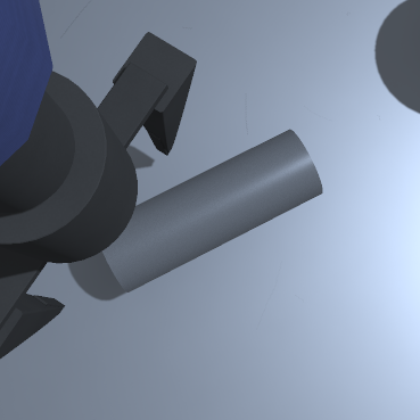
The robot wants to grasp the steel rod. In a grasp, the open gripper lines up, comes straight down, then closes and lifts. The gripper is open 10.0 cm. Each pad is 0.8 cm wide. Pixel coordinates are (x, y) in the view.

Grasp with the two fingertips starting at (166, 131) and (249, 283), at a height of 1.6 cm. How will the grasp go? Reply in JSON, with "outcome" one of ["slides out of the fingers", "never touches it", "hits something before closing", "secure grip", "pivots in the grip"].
{"outcome": "secure grip"}
